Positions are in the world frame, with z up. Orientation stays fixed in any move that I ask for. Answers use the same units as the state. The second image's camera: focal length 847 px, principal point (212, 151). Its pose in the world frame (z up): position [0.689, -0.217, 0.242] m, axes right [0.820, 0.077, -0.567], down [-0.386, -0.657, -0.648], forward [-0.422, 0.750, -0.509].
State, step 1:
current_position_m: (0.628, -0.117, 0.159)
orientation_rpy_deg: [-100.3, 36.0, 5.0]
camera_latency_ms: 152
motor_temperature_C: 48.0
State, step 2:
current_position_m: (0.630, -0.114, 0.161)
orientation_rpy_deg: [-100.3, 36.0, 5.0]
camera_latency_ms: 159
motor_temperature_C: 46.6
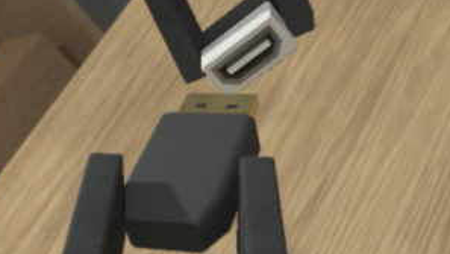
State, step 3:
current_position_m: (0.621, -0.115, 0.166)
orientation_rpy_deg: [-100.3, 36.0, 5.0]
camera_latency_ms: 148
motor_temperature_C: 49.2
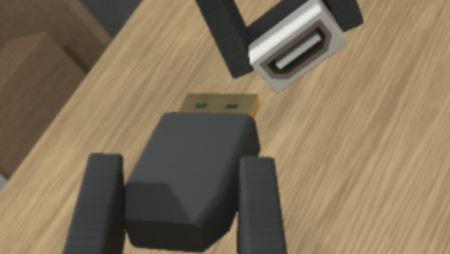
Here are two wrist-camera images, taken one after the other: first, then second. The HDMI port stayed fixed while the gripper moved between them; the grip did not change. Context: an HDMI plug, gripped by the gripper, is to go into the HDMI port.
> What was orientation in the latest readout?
[-100.3, 36.0, 5.0]

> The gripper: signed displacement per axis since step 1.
(-0.007, 0.002, 0.007)
